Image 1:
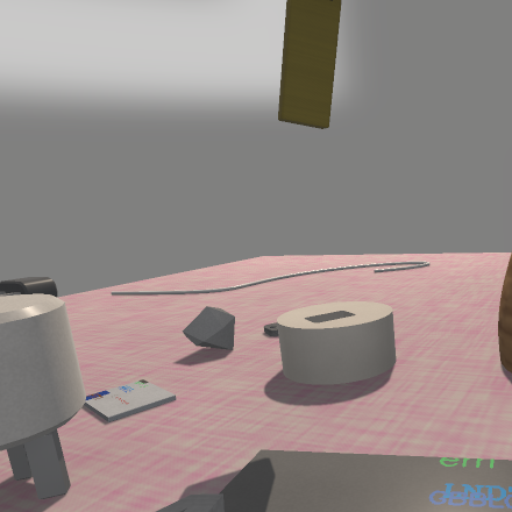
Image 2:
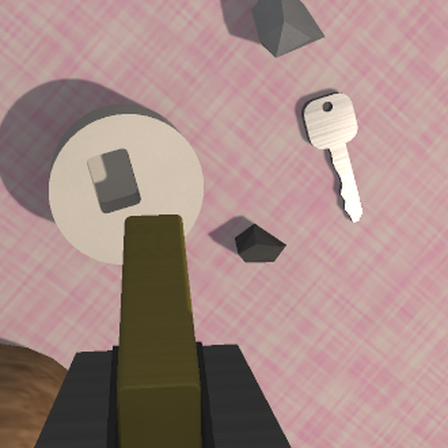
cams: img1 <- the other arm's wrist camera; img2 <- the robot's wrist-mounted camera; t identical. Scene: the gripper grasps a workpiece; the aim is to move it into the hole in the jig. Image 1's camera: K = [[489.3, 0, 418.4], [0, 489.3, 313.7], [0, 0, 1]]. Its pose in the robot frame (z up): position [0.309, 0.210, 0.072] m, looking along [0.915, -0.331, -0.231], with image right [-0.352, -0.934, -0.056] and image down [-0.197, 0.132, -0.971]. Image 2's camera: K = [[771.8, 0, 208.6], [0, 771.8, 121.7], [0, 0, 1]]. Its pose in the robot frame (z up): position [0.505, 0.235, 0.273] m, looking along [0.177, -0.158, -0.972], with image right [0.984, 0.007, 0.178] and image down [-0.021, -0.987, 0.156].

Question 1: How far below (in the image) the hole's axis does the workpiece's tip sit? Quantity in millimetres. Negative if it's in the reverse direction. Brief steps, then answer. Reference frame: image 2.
Leading end at (154, 251), hole at (114, 181)
Gap along the axis ≈ 80.1 mm
Pushed straight in, it lands at (128, 174)
Its miss has a component of 6.5 px up in the image
Scale that way ≈ 2.96 px/mm
Offset = 6.5 / 2.96 = 2.2 mm
Answer: -2.2
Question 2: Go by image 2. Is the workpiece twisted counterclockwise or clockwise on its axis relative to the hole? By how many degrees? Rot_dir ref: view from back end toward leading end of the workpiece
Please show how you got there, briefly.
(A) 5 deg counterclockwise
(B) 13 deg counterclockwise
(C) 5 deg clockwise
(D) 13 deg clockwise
Across its leading end, its midline runs from (125, 252) to (183, 250)
Matched to the hole, that would run from (126, 258) to (182, 244)
So it's rolled about 13° clockwise
Answer: D
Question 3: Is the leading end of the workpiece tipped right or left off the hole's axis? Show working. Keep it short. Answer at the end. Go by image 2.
Leading end at (154, 251)
50 mm back along its center line: (159, 398)
If it were straight, that would be at (187, 348)
The difference has a component of 28.1 px left
At about 5.97 px/mm, that's 28.1 / 5.97 = 4.7 mm
Its back end leans asin(4.7 / 50) = 5° that way, so its leading end points right
Answer: Right
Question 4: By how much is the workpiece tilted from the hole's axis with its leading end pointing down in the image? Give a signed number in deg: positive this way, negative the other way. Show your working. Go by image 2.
Leading end at (154, 251)
50 mm back along its center line: (159, 398)
If it were straight, that would be at (187, 348)
The difference has a component of 51.6 px down in the image
At about 5.61 px/mm, that's 51.6 / 5.61 = 9.2 mm
Its back end leans asin(9.2 / 50) = 11° that way, so its leading end points up in the image
Answer: -11
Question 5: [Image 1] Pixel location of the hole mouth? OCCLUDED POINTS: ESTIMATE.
(330, 316)
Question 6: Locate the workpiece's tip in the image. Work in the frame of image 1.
(303, 124)
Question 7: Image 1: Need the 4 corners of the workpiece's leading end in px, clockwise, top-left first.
(277, 120), (281, 118), (329, 127), (323, 129)
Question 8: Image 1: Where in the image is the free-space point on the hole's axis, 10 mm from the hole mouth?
(327, 294)
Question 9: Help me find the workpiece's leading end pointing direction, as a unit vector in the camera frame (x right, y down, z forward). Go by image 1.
[-0.15, 0.96, 0.25]
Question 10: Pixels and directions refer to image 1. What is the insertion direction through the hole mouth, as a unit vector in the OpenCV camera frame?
[0.06, 0.97, 0.23]
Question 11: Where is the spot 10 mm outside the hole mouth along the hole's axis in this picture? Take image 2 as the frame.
(116, 188)
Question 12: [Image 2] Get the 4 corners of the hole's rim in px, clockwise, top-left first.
(85, 158), (126, 146), (142, 202), (102, 215)
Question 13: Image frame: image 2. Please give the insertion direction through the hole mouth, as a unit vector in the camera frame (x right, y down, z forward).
[-0.18, -0.16, 0.97]
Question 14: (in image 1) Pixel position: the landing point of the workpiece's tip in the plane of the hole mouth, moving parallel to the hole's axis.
(323, 315)
